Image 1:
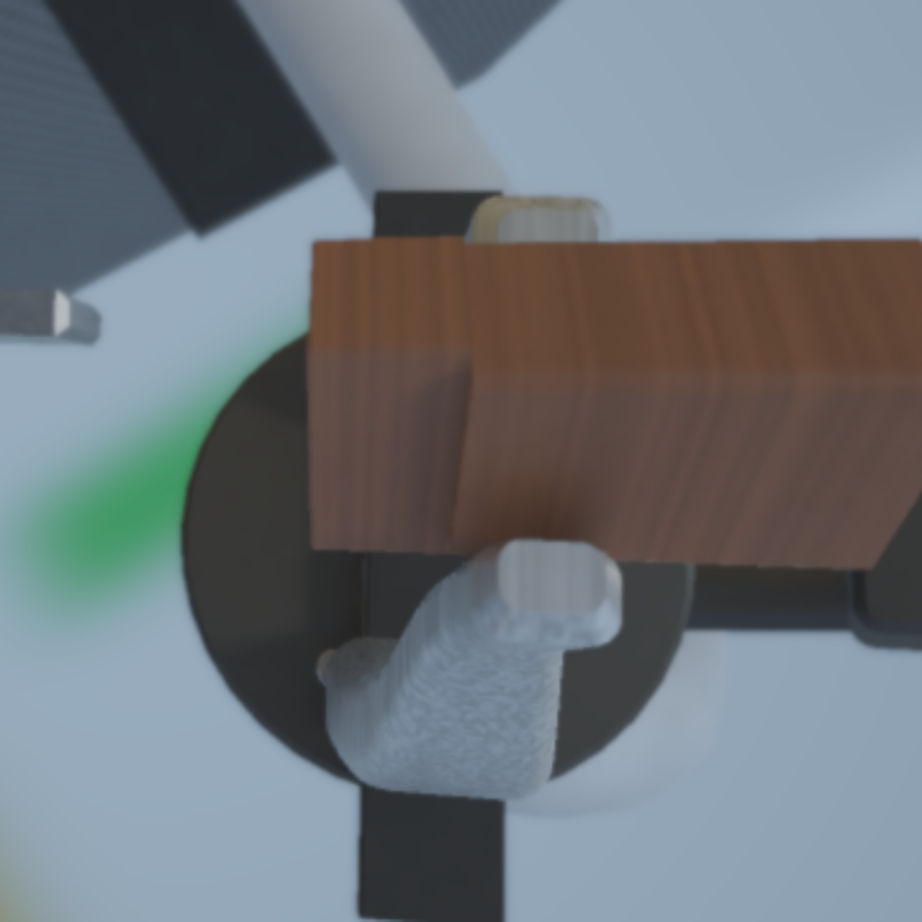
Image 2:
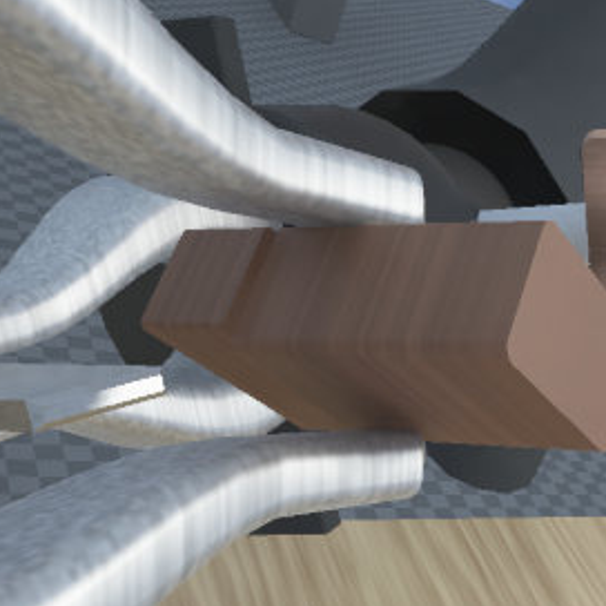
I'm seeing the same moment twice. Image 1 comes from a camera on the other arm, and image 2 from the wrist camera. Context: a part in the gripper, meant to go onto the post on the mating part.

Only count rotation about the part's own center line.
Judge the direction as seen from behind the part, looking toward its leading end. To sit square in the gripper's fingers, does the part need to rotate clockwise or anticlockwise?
anticlockwise

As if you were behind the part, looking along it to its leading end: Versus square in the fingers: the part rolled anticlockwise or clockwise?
clockwise

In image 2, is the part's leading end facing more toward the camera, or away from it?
away

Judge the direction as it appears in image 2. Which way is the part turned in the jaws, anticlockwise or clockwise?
clockwise

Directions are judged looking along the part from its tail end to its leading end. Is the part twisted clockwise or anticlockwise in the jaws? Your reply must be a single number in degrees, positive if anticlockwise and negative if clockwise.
-27
